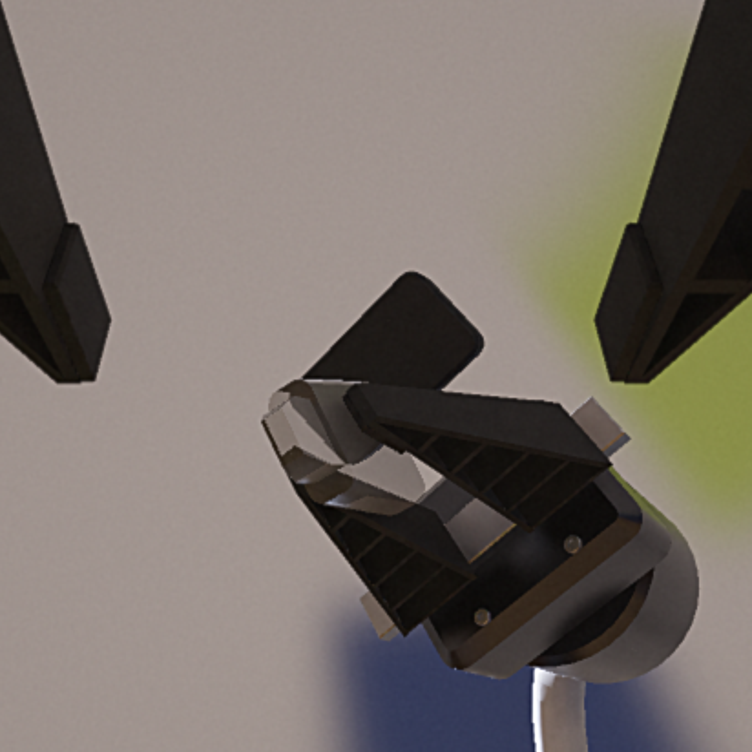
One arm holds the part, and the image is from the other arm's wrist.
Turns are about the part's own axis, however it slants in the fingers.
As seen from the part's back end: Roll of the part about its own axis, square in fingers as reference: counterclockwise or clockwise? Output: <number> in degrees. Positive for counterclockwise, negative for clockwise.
13
